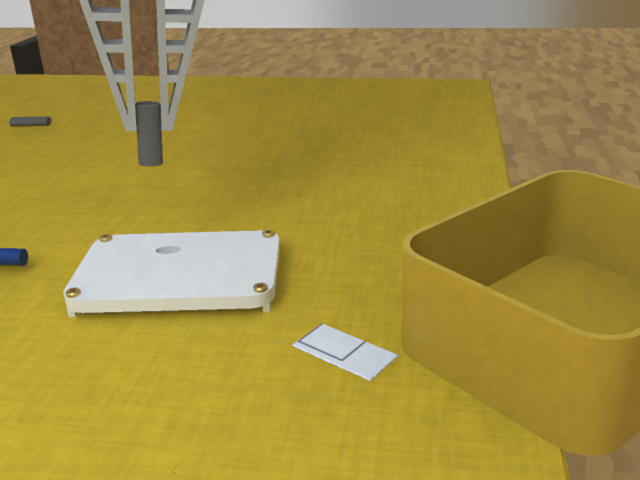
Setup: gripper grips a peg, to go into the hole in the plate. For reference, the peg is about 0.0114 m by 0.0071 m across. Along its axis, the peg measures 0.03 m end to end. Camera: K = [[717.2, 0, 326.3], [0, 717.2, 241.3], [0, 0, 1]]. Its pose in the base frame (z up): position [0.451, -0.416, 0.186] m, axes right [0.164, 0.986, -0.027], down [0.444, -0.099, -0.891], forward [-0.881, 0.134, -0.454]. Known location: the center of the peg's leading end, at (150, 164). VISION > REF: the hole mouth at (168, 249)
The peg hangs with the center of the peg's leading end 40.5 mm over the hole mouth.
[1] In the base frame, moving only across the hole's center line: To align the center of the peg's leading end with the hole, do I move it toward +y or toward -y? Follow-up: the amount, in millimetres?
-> +y, 3.5 mm
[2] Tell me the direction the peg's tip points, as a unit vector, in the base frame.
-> [-0.01, -0.09, -1.00]
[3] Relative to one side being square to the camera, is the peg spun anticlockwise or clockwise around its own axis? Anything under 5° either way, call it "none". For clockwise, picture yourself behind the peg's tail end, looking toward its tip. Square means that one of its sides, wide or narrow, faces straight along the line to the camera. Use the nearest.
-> none
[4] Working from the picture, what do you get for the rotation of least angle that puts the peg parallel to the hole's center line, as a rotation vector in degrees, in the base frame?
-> [5, 0, 0]
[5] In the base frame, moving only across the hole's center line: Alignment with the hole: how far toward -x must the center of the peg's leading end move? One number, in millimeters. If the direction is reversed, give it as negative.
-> -12.2
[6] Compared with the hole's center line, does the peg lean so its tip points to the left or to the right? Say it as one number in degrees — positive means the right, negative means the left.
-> -5
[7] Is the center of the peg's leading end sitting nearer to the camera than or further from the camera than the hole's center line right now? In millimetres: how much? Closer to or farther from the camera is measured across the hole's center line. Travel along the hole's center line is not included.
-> Further, 12.5 mm
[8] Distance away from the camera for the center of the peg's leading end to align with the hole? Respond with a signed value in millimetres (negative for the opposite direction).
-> -12.5
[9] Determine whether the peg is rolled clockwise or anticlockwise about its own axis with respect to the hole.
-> Anticlockwise
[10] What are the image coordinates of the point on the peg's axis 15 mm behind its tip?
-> (149, 134)
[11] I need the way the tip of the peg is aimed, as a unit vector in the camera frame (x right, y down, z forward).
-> [-0.06, 0.89, 0.45]
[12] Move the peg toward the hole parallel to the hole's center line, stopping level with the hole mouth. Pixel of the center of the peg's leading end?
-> (162, 239)
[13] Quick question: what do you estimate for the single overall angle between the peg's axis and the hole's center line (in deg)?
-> 5°
